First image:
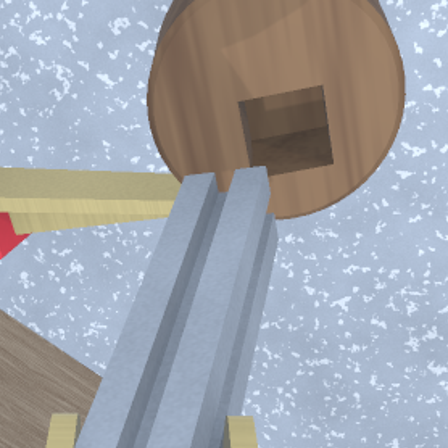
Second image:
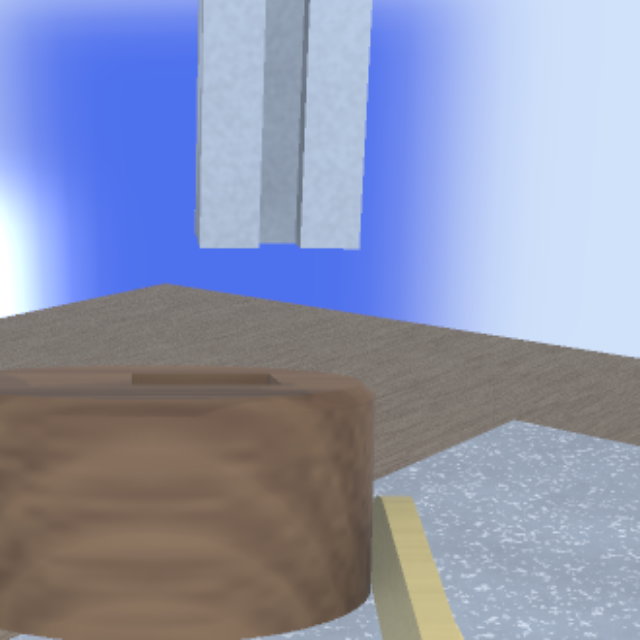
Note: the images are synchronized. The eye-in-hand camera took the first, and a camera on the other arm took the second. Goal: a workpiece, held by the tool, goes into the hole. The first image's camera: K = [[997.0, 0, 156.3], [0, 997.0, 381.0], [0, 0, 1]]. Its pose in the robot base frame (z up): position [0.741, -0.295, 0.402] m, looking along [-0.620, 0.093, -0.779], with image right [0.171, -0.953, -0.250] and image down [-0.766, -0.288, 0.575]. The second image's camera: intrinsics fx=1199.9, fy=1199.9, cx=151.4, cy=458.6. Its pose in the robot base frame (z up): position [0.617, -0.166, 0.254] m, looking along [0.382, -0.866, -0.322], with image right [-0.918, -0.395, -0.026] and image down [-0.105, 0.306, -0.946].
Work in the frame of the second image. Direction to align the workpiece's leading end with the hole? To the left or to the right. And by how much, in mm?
Left, 7.1 mm

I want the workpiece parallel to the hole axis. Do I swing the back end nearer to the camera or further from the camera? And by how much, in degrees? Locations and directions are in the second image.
Further, 7.8°

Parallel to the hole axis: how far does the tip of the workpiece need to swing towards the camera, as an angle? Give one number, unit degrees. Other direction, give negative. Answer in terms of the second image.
+7.8

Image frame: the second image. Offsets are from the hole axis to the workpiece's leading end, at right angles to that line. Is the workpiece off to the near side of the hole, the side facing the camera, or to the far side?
near

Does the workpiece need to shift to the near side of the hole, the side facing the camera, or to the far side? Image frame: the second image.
far

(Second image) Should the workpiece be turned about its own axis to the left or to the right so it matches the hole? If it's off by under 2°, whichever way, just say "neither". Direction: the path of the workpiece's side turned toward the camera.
neither
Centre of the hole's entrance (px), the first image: (286, 133)
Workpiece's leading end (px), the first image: (232, 207)
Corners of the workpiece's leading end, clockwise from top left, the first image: (185, 175), (265, 165), (278, 239), (201, 247)
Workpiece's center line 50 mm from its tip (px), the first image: (184, 366)
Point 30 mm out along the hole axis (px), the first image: (293, 201)
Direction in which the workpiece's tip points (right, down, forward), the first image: [0.20, -0.60, 0.78]
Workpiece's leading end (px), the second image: (272, 240)
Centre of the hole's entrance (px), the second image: (203, 378)
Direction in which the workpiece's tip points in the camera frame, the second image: [0.00, 0.96, 0.28]
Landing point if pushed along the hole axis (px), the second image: (270, 387)
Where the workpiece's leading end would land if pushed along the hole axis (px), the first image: (232, 175)

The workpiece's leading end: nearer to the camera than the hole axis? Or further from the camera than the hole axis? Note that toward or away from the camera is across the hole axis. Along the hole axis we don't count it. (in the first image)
Further
